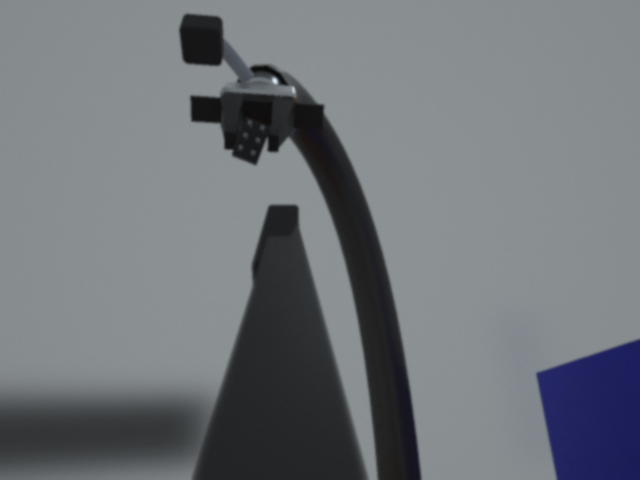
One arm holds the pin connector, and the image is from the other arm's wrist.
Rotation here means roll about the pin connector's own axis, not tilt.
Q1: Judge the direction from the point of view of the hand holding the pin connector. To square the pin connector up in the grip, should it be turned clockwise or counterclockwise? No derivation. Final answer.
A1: Clockwise

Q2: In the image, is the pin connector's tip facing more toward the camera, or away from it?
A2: Toward
